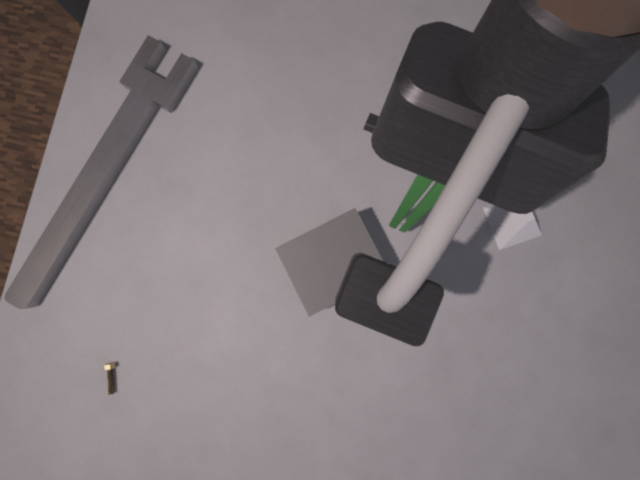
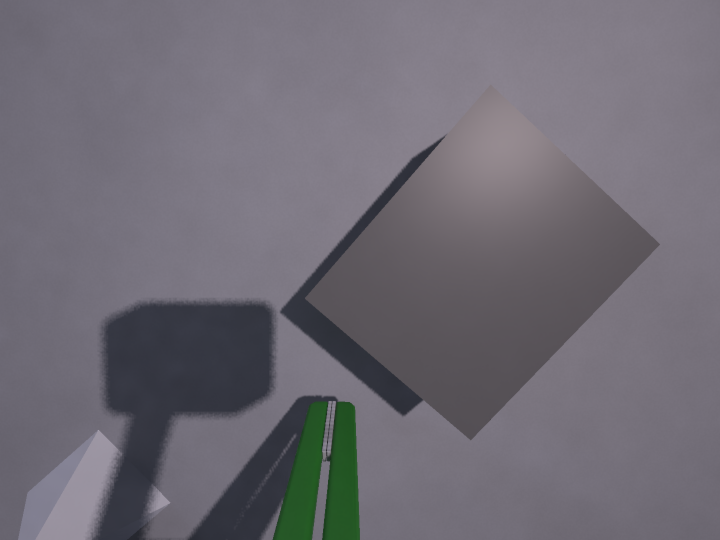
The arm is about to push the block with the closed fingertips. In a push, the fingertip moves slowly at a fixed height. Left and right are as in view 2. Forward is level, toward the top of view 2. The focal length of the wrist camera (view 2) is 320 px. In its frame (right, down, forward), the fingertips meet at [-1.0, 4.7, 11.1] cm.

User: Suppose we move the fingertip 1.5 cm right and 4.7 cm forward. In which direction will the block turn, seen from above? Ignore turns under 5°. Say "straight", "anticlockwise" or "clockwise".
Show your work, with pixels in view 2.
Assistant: The push goes from [332, 405] to [376, 270].
In view 2, it goes mostly up.
The center of mass is at [460, 266].
The push's line passes left of the center of mass.
Pushing up, left of the center of mass, turns it clockwise.
Answer: clockwise

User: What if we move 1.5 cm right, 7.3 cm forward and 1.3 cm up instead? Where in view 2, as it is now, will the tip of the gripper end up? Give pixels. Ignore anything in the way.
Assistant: [378, 186]

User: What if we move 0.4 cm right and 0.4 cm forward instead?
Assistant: [343, 393]

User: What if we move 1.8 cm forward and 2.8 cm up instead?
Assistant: [321, 392]

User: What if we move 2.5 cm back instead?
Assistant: [332, 473]
